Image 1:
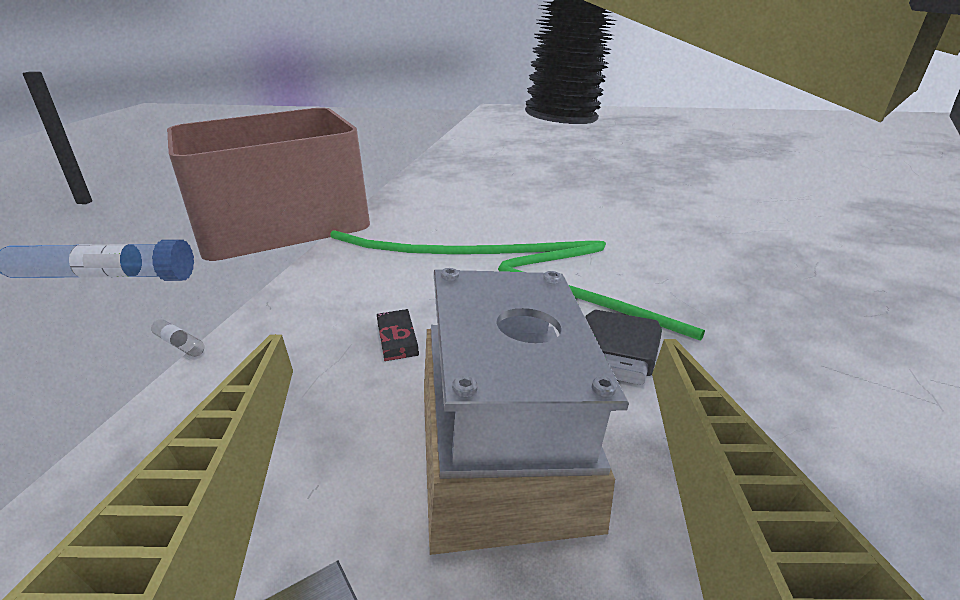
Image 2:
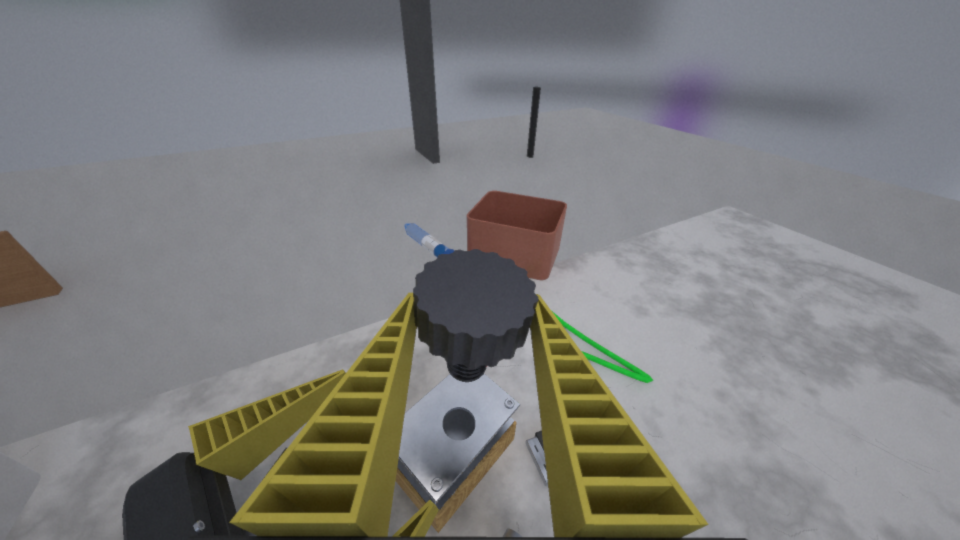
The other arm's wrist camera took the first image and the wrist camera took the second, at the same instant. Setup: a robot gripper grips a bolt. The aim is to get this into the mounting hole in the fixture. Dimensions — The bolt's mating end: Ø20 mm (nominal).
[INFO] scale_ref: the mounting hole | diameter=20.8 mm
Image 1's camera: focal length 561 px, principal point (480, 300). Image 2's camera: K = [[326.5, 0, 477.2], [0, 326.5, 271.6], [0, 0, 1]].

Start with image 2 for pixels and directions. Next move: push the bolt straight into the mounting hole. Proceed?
Yes. It's lined up and straight, so slide it straight in.
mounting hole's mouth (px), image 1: (528, 324)
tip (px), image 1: (561, 115)
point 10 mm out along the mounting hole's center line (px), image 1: (533, 297)
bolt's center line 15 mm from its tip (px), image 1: (570, 54)
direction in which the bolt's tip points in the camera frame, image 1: [-0.09, 0.87, 0.49]
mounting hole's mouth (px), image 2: (459, 423)
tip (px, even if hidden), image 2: (466, 365)
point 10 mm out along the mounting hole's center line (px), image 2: (460, 415)
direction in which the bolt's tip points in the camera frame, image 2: [-0.09, 0.75, 0.66]
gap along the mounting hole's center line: 64.9 mm
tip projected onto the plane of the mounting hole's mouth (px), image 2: (458, 423)
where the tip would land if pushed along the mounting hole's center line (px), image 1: (528, 325)
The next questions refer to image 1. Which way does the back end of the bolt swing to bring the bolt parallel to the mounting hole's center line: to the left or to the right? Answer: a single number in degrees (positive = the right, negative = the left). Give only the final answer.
0
